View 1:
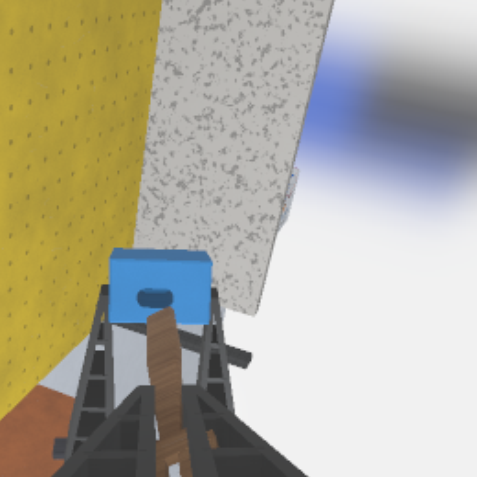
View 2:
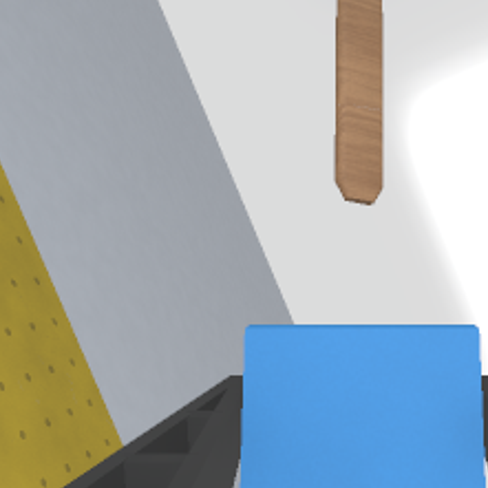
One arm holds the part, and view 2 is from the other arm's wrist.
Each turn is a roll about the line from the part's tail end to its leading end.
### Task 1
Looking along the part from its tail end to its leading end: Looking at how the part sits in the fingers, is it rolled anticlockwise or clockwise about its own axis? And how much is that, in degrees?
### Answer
24° anticlockwise
